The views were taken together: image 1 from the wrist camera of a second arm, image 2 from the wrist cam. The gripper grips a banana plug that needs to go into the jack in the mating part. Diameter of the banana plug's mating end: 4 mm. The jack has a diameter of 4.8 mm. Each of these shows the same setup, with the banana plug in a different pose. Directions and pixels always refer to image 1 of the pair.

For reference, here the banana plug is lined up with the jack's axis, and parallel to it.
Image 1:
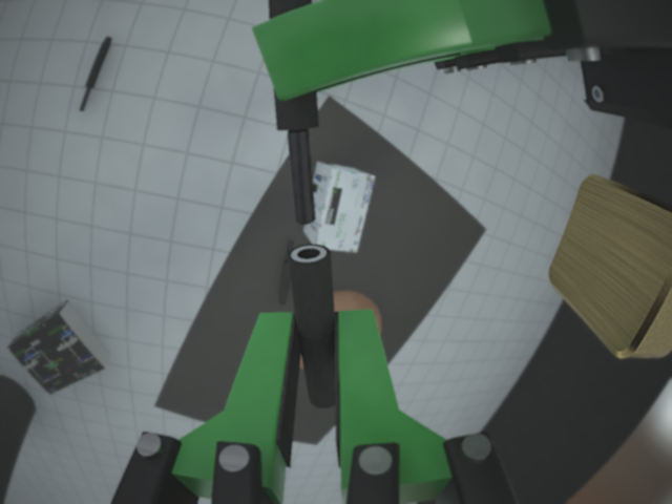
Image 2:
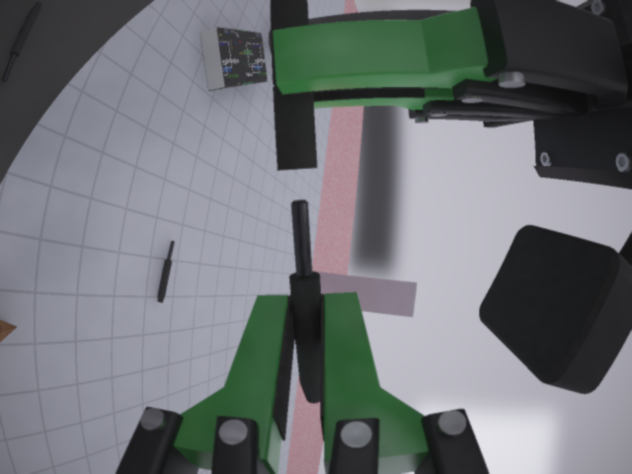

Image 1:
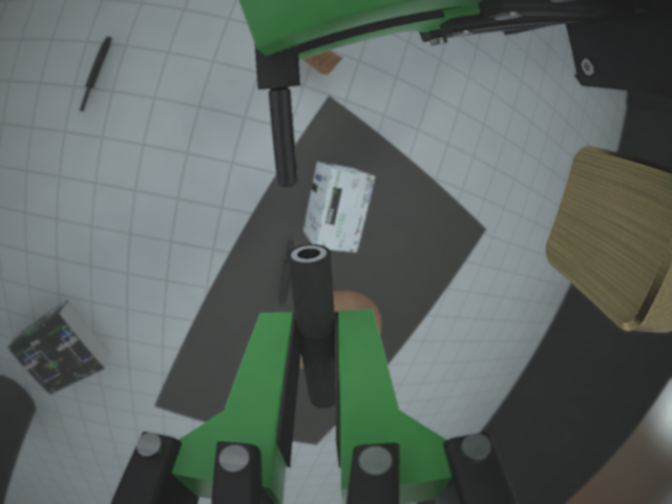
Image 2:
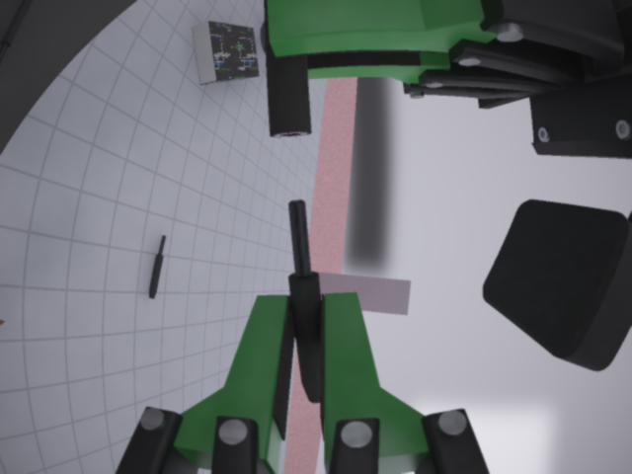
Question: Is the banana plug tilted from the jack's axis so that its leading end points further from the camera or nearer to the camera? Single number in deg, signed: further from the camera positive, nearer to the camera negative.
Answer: 1
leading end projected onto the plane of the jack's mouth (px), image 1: [295, 254]

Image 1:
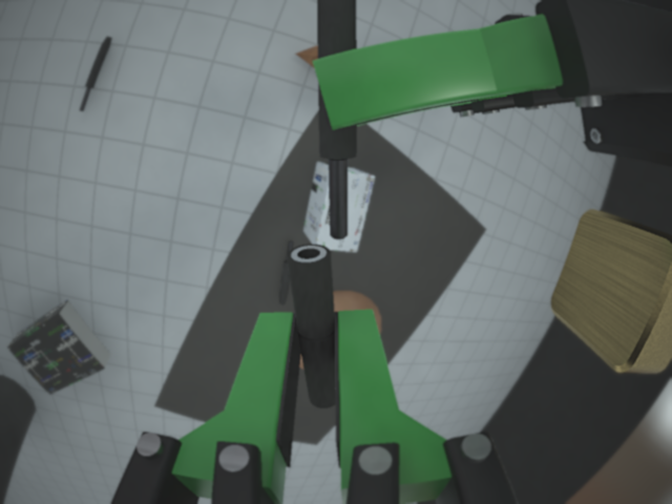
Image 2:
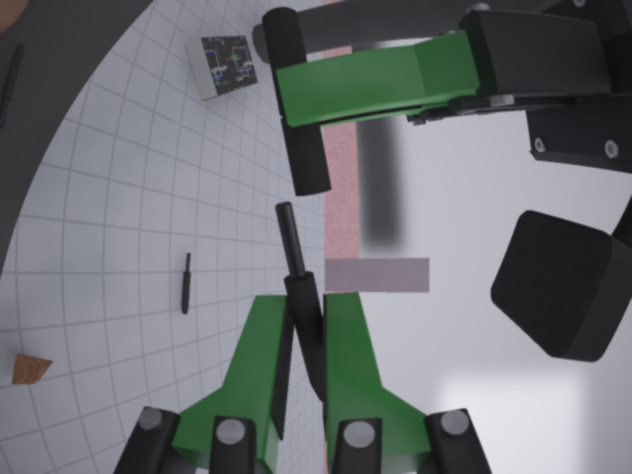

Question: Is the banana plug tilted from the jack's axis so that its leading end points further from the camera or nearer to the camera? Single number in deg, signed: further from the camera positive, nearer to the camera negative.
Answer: 0

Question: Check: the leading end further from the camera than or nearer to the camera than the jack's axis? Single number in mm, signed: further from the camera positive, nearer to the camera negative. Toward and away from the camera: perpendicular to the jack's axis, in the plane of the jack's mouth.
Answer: 6.5
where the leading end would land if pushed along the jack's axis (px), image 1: [338, 238]
